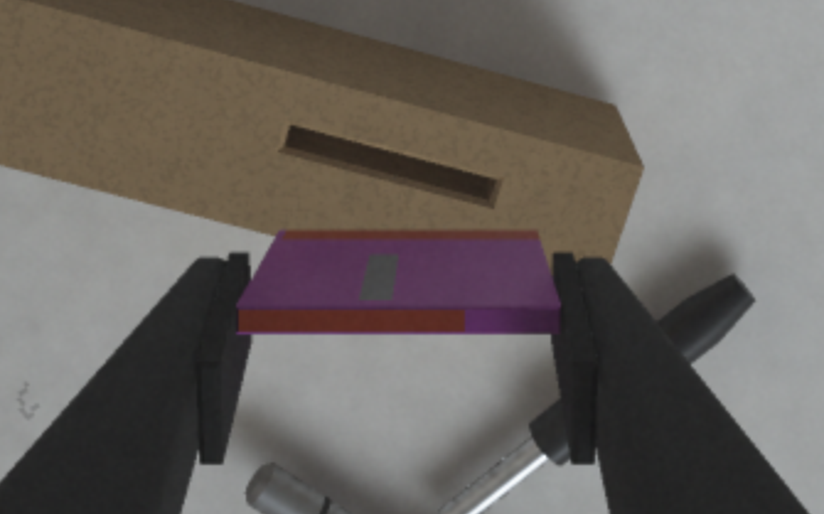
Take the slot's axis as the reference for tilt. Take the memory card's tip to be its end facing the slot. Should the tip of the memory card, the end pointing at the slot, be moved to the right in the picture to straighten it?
No

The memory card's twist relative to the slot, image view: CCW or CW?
CCW

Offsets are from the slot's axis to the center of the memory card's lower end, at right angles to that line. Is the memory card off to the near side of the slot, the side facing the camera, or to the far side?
near

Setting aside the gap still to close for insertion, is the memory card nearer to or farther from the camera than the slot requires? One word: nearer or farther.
nearer

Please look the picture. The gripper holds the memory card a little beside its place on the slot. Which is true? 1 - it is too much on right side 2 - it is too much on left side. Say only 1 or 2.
1

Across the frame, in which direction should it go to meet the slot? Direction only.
left

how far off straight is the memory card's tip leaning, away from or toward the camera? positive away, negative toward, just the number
+12°
